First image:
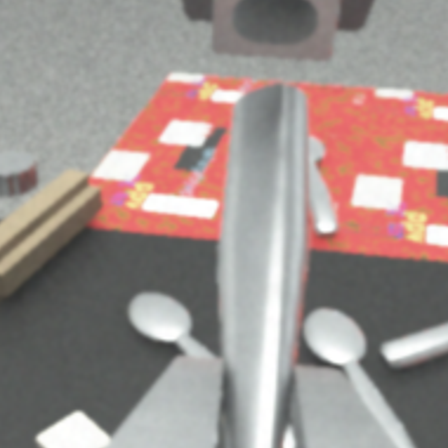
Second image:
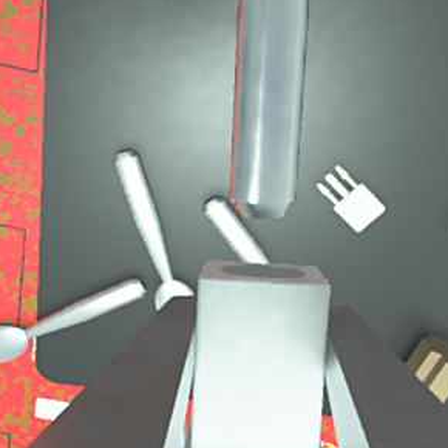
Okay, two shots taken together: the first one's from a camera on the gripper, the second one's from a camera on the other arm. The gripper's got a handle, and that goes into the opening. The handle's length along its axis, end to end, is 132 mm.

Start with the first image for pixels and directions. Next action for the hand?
Swing the handle's rear end 6 degrees farther from the camera, pivoting on its leading end. Turn it 23 degrees clockwise, as seen from its rear end. Shift the handle 11.8 mm closer to the camera. Then slide it straight in.
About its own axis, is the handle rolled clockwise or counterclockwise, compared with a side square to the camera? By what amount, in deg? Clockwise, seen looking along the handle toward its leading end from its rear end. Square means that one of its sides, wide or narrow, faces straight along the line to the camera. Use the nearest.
20 degrees counterclockwise
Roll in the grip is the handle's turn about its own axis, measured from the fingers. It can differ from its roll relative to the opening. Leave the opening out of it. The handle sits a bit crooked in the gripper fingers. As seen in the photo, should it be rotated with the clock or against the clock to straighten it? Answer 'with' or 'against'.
with
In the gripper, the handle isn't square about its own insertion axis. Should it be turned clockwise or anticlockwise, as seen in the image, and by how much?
clockwise, 23°
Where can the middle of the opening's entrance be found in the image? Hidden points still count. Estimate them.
(274, 19)
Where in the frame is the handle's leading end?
(270, 97)
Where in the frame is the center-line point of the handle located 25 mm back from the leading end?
(266, 173)
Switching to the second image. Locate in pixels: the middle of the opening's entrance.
(262, 271)
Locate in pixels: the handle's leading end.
(262, 215)
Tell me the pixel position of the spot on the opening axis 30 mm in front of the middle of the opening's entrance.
(270, 130)
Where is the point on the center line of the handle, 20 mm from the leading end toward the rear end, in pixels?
(266, 129)
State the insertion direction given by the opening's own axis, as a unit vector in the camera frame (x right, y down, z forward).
[-0.05, 0.99, 0.09]
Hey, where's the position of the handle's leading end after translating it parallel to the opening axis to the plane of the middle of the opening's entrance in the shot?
(259, 261)
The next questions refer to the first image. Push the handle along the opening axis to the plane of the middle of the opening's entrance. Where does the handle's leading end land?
(272, 64)
